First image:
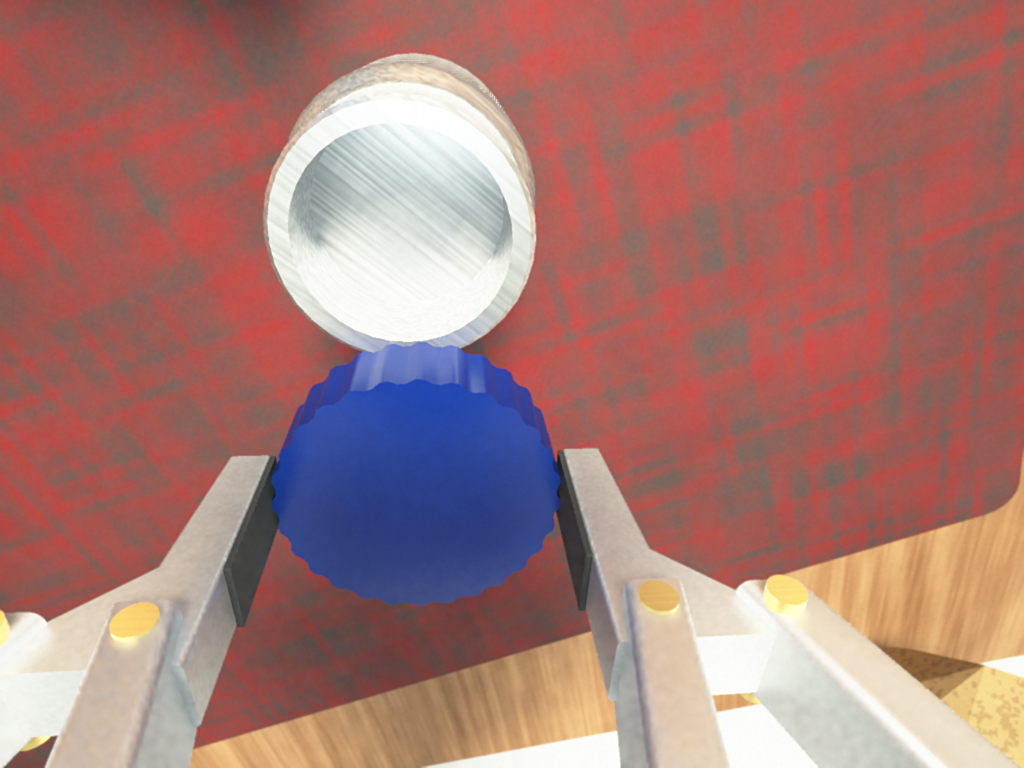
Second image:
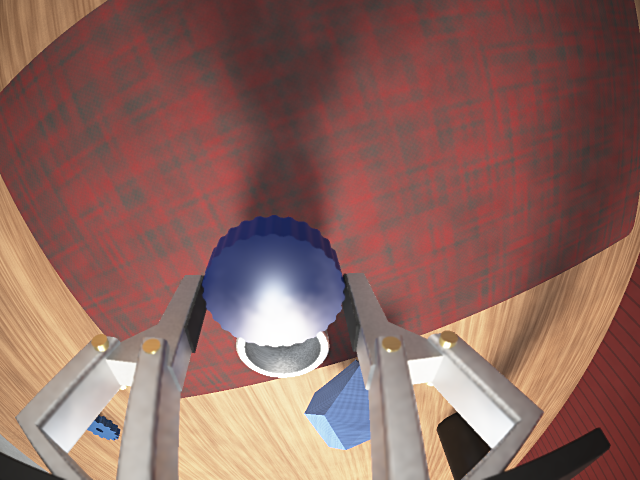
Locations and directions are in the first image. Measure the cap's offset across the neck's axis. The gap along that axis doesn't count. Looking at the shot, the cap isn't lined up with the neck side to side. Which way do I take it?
Left
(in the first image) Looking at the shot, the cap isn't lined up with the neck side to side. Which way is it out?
Right
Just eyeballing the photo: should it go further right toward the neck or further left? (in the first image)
It should go further left.
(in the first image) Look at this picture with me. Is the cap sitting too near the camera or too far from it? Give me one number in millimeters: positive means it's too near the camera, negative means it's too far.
-36.9 mm
